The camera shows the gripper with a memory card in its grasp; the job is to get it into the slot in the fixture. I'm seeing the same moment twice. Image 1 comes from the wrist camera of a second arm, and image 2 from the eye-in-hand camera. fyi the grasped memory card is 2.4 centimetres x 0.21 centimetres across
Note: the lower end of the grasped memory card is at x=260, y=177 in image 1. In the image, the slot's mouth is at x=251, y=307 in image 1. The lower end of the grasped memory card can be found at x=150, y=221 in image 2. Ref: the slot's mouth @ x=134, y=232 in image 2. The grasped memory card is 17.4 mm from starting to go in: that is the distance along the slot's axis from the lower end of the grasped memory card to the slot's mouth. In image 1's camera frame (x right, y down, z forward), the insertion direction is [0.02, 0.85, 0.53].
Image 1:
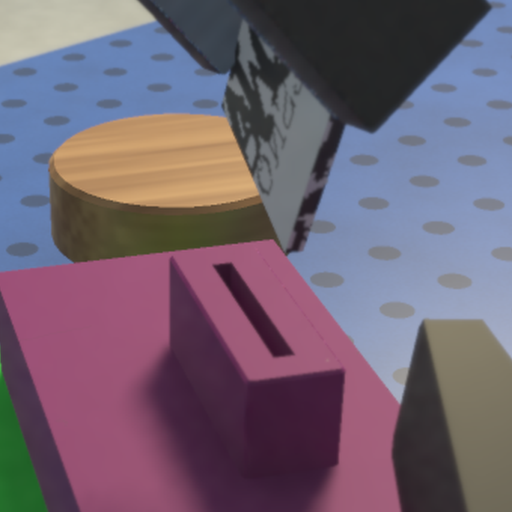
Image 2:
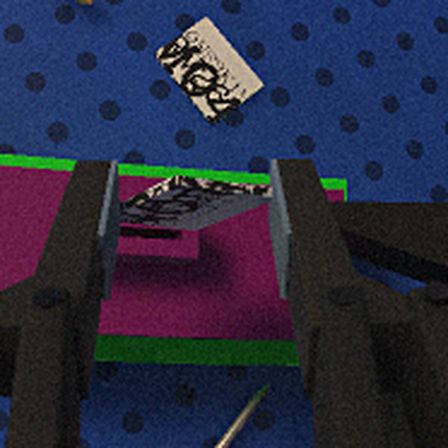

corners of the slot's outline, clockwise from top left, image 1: x=211, y=264, x=231, y=262, x=295, y=355, x=273, y=358
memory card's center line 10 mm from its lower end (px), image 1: x=280, y=107
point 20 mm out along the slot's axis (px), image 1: x=256, y=149
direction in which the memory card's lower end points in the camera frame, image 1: [-0.13, 0.62, 0.77]
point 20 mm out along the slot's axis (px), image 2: x=144, y=218
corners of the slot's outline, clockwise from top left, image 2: x=85, y=223, x=182, y=230, x=182, y=240, x=85, y=234
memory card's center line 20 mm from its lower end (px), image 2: x=197, y=201
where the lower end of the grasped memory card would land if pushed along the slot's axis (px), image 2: x=141, y=233
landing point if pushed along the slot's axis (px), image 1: x=254, y=314
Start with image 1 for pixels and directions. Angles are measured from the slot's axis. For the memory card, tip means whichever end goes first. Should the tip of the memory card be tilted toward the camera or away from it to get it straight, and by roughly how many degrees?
Toward the camera, 18°
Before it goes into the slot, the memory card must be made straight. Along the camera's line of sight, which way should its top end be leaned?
Away from the camera
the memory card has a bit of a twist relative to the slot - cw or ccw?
ccw
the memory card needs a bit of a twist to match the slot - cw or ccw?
cw
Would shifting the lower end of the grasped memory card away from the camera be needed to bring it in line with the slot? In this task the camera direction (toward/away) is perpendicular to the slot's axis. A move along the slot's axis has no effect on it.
yes
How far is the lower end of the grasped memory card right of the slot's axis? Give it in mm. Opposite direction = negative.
0.5
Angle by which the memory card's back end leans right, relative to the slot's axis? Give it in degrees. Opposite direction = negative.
11
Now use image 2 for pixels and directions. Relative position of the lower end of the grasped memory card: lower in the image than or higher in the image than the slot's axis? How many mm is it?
0.2 mm lower
